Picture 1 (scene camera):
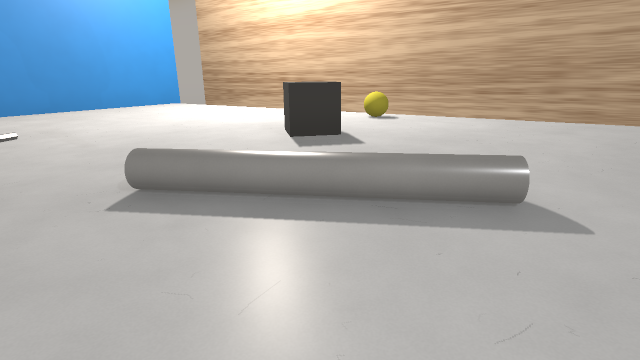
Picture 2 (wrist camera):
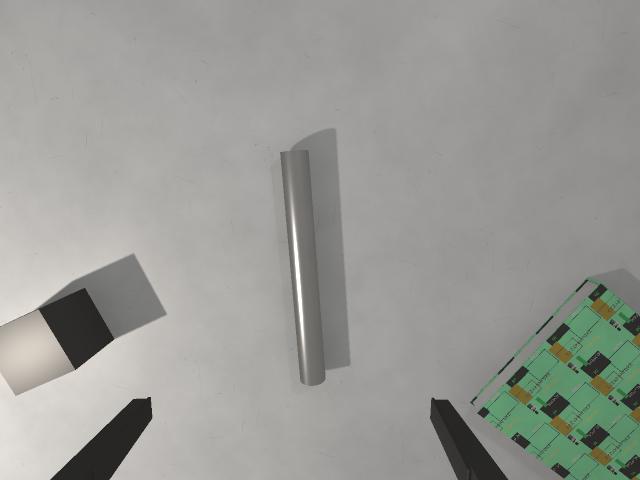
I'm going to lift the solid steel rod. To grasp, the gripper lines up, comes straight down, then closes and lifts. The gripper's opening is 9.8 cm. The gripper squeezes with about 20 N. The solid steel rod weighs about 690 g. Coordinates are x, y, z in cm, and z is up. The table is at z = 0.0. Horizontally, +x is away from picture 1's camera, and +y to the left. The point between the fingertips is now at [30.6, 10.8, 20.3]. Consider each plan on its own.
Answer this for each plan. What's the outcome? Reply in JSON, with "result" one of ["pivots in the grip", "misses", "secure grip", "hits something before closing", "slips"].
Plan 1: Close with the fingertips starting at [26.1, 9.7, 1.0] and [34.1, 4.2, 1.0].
{"result": "pivots in the grip"}
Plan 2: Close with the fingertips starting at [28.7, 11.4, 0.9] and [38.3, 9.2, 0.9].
{"result": "secure grip"}
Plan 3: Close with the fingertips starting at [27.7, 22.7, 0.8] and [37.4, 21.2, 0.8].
{"result": "misses"}
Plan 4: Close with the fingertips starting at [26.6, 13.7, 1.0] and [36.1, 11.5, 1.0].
{"result": "secure grip"}
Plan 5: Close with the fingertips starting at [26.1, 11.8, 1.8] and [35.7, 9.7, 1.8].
{"result": "slips"}
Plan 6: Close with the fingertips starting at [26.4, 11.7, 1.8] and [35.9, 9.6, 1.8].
{"result": "slips"}
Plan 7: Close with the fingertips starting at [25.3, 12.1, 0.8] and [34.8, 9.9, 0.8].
{"result": "secure grip"}
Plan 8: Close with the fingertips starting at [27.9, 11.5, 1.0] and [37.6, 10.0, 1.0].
{"result": "secure grip"}
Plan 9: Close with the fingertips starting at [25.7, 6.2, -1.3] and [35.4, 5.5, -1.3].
{"result": "hits something before closing"}
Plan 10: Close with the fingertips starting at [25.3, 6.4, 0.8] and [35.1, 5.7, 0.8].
{"result": "pivots in the grip"}
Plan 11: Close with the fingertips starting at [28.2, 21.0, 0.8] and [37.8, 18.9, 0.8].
{"result": "pivots in the grip"}
